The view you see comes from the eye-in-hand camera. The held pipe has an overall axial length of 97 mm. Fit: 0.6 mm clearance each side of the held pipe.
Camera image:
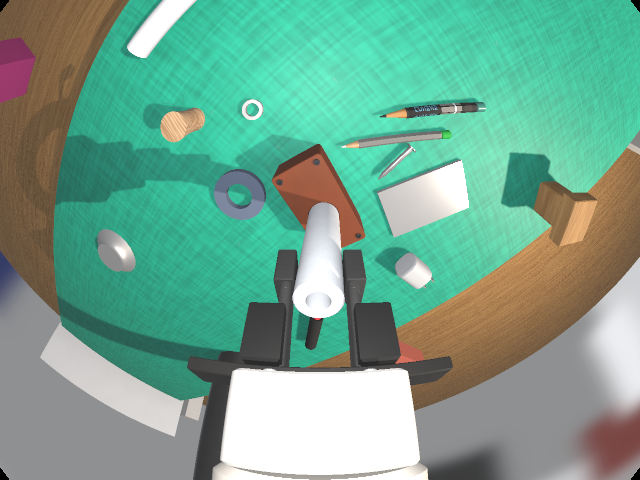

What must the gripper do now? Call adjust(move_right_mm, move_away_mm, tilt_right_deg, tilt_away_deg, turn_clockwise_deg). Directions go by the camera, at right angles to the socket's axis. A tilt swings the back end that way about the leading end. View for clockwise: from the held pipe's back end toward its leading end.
adjust(0.0, 0.2, 2, 6, 0)
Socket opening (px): [323, 216]
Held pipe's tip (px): [323, 216]
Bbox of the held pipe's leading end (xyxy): [308, 202, 338, 230]
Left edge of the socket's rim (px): [307, 216]
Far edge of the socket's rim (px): [324, 229]
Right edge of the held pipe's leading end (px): [338, 216]
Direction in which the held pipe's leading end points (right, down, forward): [0.04, -0.49, 0.87]
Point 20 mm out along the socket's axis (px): [324, 229]
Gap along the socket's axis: 1.5 mm
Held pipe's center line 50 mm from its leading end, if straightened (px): [324, 255]
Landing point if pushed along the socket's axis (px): [323, 215]
